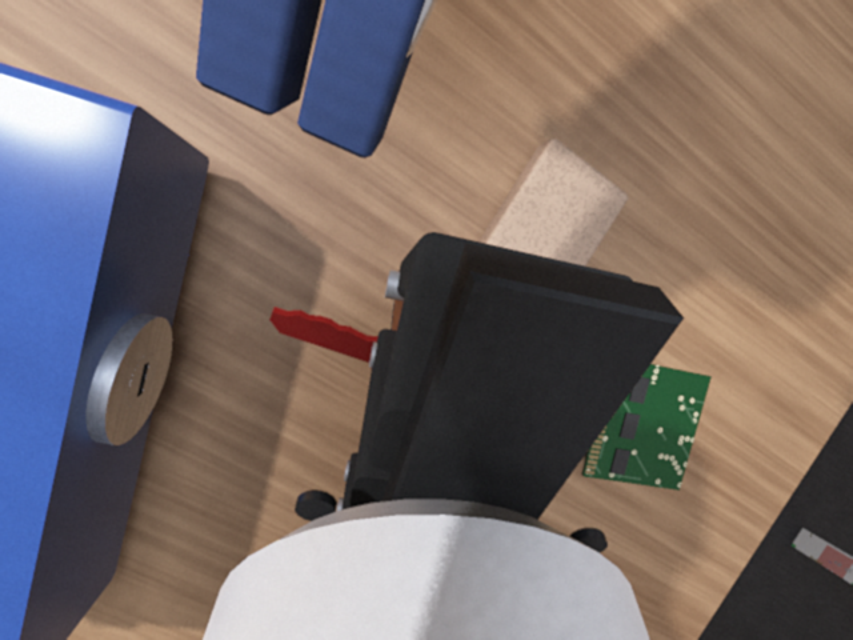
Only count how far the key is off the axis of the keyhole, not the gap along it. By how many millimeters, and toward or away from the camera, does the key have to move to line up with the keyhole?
22 mm away from the camera.
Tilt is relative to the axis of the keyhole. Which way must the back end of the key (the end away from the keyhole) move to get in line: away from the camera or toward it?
Toward it
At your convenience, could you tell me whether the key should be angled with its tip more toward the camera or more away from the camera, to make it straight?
Away
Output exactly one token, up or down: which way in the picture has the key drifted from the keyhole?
up
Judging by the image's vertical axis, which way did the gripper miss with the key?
Up
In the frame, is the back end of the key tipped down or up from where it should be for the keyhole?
down
